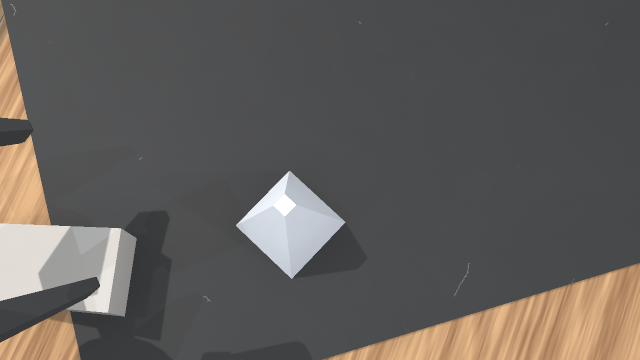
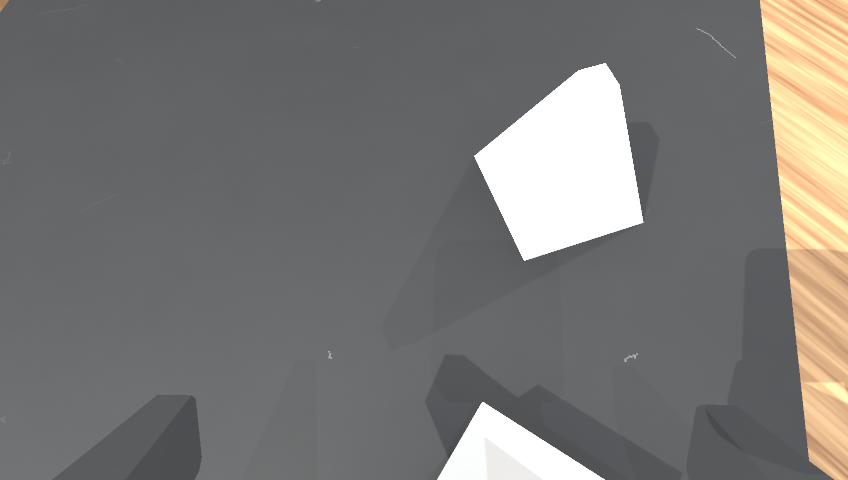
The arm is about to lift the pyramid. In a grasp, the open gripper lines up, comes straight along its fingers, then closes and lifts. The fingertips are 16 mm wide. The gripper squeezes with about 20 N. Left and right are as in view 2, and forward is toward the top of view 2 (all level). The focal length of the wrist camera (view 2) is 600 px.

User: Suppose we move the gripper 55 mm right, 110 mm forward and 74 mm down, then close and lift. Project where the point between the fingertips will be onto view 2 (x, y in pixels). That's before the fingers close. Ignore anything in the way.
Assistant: [573, 175]

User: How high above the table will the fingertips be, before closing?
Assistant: 18 mm

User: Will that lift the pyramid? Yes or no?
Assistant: Yes

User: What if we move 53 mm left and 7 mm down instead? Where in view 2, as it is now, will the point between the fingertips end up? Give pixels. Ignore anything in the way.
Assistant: [180, 438]
